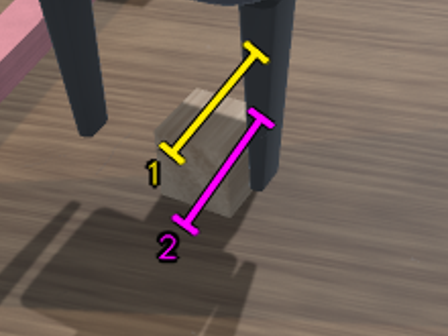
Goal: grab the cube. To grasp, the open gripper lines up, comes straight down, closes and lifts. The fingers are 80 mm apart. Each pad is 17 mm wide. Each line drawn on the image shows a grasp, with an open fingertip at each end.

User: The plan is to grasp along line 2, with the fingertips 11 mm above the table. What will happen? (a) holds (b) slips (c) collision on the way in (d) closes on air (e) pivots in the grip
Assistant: a
